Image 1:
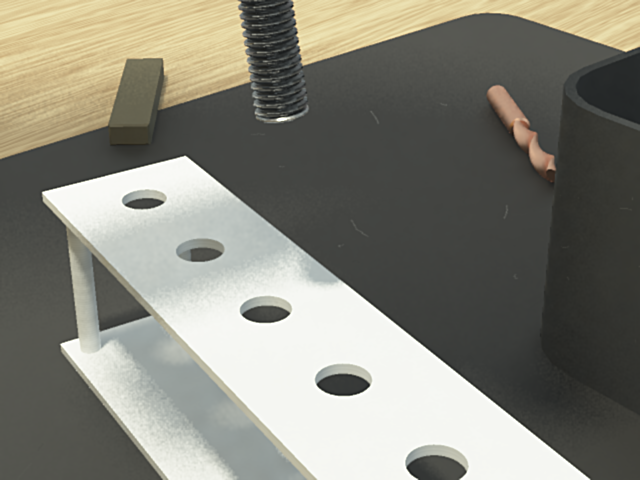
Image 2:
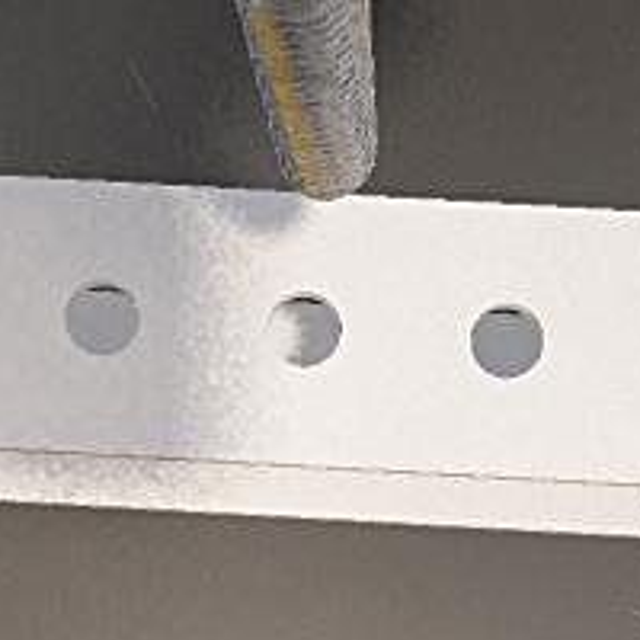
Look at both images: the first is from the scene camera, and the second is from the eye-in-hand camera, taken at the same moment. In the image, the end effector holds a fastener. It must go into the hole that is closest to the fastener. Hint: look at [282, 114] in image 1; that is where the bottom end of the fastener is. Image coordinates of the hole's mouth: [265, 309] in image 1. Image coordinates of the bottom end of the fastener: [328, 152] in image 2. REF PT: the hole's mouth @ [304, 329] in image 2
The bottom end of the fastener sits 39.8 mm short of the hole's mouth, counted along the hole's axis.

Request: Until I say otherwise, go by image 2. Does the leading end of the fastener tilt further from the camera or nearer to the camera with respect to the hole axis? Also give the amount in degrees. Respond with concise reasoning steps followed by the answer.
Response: Leading end at [328, 152]
20 mm back along its center line: [311, 51]
If it were straight, that would be at [344, 33]
The difference has a component of 20.1 px nearer to the camera
At about 12.44 px/mm, that's 20.1 / 12.44 = 1.6 mm
Its back end leans asin(1.6 / 20) = 5° that way, so its leading end points further from the camera
Answer: Further, 5°
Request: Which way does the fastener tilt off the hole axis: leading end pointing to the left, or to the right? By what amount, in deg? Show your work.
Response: Leading end at [328, 152]
20 mm back along its center line: [311, 51]
If it were straight, that would be at [344, 33]
The difference has a component of 30.4 px to the left
At about 12.02 px/mm, that's 30.4 / 12.02 = 2.5 mm
Its back end leans asin(2.5 / 20) = 7° that way, so its leading end points to the right
Answer: Right, 7°
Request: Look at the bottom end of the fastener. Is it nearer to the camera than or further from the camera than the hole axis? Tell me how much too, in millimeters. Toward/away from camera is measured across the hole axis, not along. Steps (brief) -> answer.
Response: Image 2: leading end at [328, 152], hole at [304, 329]
Image 1: leading end at [282, 114], hole at [265, 309]
Let g be the gap along the axis, d the offset away from image 2's camera, and s the offset to the right in image 2
s ≈ 0.0 mm
In image 2 it looks 16.7 mm out along the axis: 0.32 g + 0.95 d = 16.7
In image 1 it looks 34.8 mm out along the axis: 0.85 g + 0.22 d - 0.48 s = 34.8
Solving: g = 39.9 mm, d = 4.2 mm
Answer: Further, 4.2 mm
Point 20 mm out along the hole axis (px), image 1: [263, 217]
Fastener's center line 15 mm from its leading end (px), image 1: [270, 33]
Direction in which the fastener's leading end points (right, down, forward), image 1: [0.13, 0.90, 0.41]
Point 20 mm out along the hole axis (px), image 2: [312, 272]
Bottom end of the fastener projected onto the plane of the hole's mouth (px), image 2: [308, 296]
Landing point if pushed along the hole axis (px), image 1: [286, 303]
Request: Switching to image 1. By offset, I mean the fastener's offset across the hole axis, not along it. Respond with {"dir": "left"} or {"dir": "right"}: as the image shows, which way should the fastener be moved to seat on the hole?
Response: {"dir": "left"}
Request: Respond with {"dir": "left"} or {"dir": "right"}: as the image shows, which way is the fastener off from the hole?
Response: {"dir": "right"}
